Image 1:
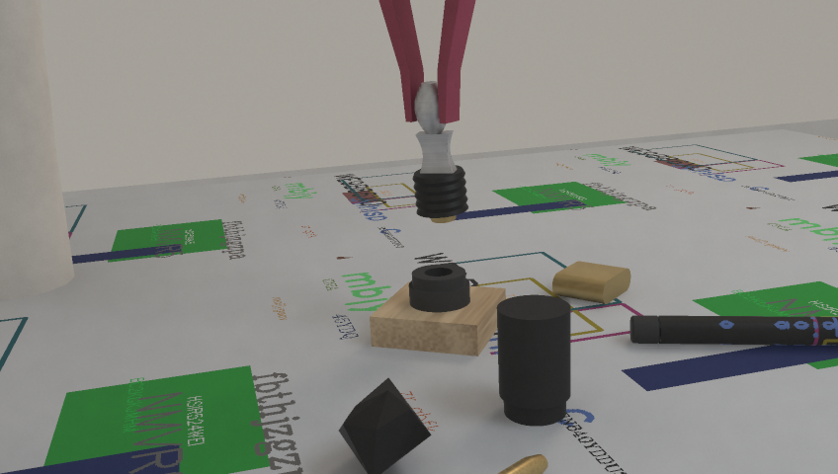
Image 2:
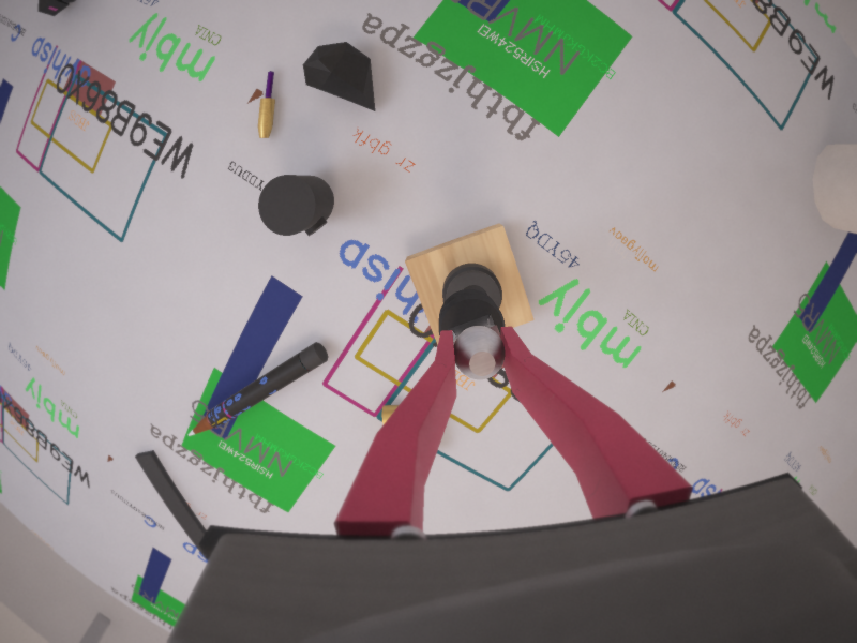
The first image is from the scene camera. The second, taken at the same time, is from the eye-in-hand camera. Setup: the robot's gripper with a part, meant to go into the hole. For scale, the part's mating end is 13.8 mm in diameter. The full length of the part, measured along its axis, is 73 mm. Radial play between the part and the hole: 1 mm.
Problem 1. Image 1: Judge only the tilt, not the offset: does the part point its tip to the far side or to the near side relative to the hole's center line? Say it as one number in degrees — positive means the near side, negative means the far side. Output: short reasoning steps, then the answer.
If it were straight, the part would be seen about 76° from end-on
It's seen about 71° from end-on
Its back end leans 76 - 71 = 5° to the near side, so its tip points to the far side
Final answer: -5
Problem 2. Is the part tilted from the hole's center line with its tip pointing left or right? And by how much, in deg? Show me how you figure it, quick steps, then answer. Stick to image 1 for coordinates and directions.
Tip at (443, 219)
50 mm back along its center line: (433, 127)
If it were straight, that would be at (439, 125)
The difference has a component of 5.8 px left
At about 1.93 px/mm, that's 5.8 / 1.93 = 3.0 mm
Its back end leans asin(3.0 / 50) = 3° that way, so its tip points right
Final answer: 3° right
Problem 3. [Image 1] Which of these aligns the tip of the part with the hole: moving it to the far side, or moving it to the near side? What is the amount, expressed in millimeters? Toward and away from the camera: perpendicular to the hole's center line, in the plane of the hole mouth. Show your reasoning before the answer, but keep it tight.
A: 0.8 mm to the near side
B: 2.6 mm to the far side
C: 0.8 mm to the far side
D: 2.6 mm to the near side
Image 1: tip at (443, 219), hole at (438, 272)
Image 2: tip at (468, 316), hole at (473, 299)
Let g be the gap along the axis, d the offset away from image 1's camera, and s the offset to the right in image 1
s ≈ 3.9 mm
In image 1 it looks 28.1 mm out along the axis: 0.95 g + 0.3 d = 28.1
In image 2 it looks 7.3 mm out along the axis: 0.27 g + 0.89 d + 0.37 s = 7.3
Solving: g = 30.4 mm, d = -2.6 mm
Final answer: B
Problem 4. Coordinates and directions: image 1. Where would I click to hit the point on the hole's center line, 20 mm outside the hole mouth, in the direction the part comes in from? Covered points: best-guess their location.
(437, 236)
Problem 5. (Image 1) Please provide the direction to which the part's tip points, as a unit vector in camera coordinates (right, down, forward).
[0.11, 0.94, 0.34]
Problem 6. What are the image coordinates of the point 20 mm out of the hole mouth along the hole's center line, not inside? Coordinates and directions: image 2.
(476, 309)
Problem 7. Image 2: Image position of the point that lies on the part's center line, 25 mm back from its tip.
(472, 328)
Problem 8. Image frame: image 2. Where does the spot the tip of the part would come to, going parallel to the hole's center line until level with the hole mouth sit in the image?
(464, 300)
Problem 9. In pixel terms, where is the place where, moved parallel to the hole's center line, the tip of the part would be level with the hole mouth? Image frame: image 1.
(445, 273)
